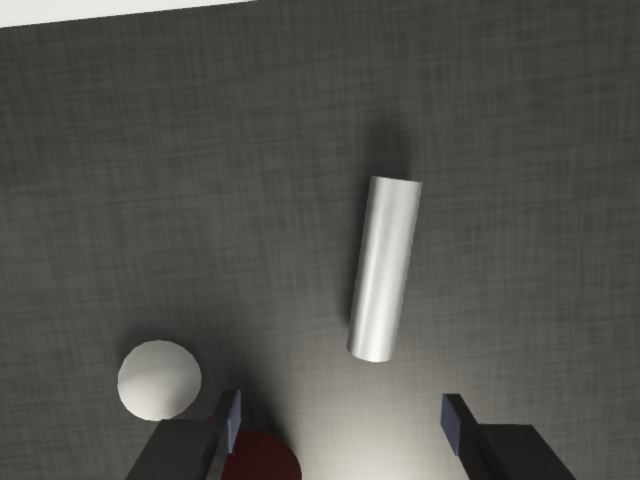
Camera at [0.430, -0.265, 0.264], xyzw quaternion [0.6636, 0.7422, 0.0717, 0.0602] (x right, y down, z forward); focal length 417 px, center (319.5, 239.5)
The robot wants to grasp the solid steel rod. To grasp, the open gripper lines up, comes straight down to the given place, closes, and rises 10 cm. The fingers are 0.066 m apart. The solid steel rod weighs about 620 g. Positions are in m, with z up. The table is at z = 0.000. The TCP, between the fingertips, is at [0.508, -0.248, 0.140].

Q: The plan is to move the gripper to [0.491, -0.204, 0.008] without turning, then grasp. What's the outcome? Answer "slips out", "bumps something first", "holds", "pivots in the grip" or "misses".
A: holds

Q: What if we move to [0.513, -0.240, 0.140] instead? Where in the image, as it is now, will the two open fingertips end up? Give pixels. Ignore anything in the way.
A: [263, 421] and [462, 424]

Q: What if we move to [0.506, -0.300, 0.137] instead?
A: [85, 380] and [285, 384]

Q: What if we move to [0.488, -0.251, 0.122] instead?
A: [246, 325] and [428, 328]

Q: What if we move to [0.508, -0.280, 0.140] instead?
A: [144, 395] and [346, 399]

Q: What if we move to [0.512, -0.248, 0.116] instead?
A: [251, 378] and [421, 381]

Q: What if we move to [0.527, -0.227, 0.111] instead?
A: [303, 411] and [465, 413]
